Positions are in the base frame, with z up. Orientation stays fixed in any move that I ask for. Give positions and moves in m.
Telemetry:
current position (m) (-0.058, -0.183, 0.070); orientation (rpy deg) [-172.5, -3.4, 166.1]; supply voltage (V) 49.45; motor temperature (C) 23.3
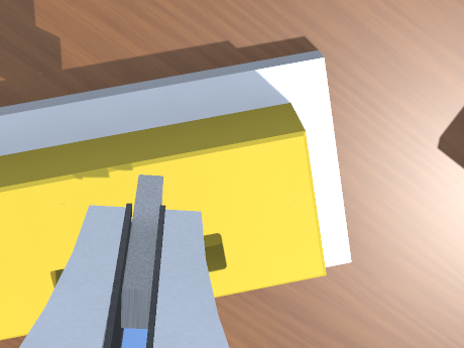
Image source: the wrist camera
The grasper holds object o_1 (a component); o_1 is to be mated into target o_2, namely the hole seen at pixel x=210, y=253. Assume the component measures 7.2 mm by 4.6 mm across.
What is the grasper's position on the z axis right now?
0.070 m
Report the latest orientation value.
[-172.5, -3.4, 166.1]
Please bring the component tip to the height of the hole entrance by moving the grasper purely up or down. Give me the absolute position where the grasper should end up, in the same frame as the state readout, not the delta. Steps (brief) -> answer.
Now at (-0.058, -0.183, 0.070)
Move by (0.000, 0.000, -0.010)
x: -0.058 + 0.000 = -0.058
y: -0.183 + 0.000 = -0.183
z: 0.070 - 0.010 = 0.060
So: (-0.058, -0.183, 0.060)
